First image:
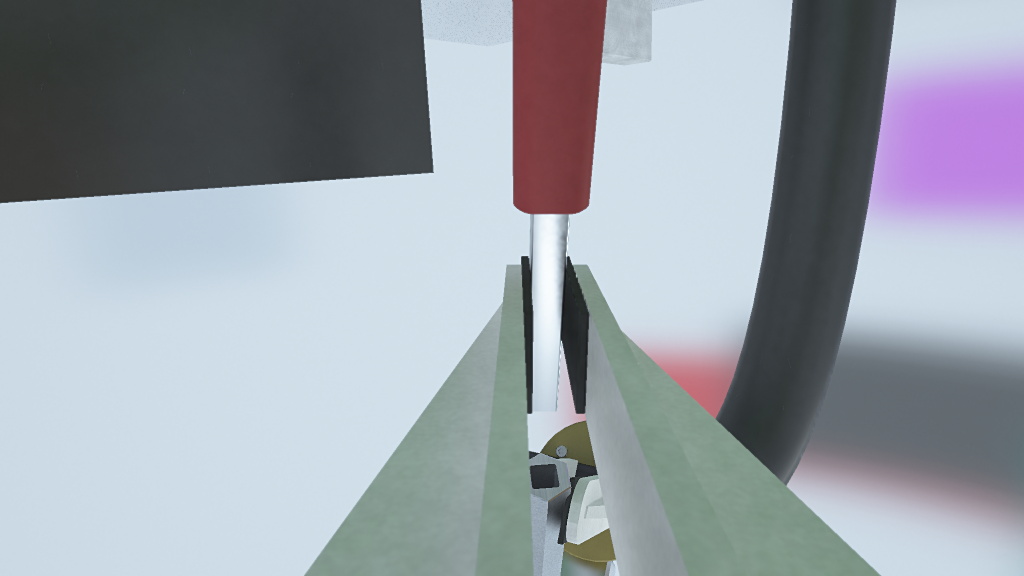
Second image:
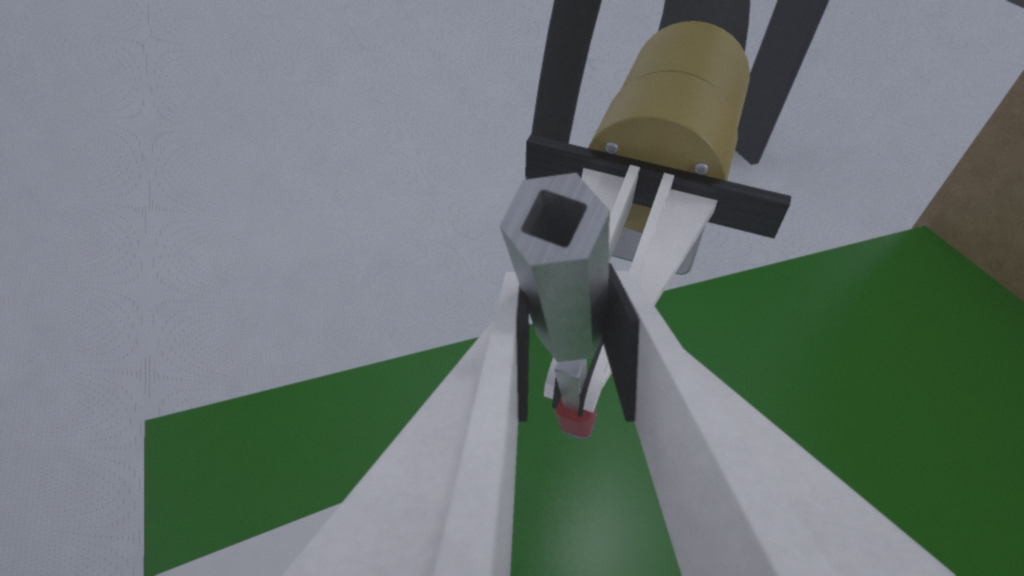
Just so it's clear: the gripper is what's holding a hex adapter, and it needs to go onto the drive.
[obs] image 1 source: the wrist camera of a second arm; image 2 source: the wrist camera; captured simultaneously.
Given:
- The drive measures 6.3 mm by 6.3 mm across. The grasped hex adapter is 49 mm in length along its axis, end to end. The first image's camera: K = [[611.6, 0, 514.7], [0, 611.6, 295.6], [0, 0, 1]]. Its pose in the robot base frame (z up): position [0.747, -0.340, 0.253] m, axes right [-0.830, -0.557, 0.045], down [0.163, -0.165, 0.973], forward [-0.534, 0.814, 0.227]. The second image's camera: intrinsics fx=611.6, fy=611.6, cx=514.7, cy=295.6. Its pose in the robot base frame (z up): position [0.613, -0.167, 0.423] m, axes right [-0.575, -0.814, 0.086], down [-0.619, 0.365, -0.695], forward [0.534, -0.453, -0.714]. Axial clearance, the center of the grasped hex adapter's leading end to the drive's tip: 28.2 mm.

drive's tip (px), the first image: [541, 401]
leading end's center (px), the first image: [544, 476]
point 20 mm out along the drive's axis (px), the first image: [539, 457]
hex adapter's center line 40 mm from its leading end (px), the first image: [538, 557]
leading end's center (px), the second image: [571, 331]
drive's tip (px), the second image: [570, 361]
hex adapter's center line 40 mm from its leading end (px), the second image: [558, 246]
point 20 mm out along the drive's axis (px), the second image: [566, 338]
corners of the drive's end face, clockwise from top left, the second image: [563, 348], [584, 354], [577, 375], [556, 368]
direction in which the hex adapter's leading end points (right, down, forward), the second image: [0.13, 0.35, 0.93]
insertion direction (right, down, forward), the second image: [0.12, 0.35, 0.93]
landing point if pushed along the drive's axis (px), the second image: [575, 365]
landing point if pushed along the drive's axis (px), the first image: [548, 400]
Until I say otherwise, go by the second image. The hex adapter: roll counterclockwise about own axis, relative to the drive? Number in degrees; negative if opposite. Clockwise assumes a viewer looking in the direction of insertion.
-6
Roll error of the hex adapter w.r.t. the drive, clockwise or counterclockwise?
clockwise
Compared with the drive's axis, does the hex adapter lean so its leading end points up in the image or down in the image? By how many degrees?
0 deg
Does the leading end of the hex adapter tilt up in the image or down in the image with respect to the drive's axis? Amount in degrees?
0 deg
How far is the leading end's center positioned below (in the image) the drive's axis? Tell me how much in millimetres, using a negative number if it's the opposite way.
1
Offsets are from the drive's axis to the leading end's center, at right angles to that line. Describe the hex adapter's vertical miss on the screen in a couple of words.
Too far down
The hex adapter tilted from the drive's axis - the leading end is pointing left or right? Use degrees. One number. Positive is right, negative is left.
1
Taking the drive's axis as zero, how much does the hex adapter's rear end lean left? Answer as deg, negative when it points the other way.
1
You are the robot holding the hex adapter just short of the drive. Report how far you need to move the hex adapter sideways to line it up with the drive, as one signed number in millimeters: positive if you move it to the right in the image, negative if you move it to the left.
-1 mm
